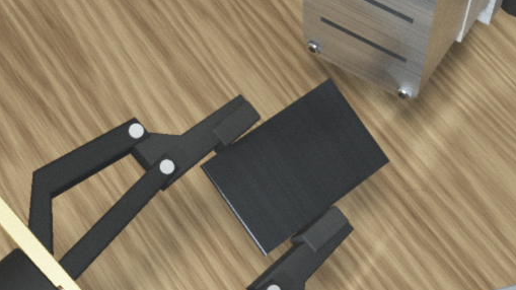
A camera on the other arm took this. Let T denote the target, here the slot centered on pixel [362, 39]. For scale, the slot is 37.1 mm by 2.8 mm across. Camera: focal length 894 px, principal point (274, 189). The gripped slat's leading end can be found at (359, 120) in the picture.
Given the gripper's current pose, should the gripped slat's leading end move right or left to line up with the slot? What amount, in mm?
Left, 16.0 mm
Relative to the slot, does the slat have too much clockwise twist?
Yes.
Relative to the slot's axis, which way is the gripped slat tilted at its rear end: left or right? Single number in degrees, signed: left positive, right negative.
17
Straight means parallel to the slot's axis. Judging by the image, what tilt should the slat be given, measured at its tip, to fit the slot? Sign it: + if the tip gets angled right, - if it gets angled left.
-17°
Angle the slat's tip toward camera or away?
toward
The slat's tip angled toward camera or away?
away
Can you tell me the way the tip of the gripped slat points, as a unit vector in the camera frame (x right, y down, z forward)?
[0.74, -0.53, 0.42]
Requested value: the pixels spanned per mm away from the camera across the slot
1.4
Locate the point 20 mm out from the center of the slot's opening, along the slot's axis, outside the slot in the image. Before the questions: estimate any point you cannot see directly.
(334, 78)
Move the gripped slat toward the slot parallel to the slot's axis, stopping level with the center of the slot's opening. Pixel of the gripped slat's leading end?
(400, 61)
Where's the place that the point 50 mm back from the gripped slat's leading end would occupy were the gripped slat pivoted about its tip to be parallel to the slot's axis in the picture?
(283, 228)
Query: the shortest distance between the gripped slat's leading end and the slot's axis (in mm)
16.2 mm
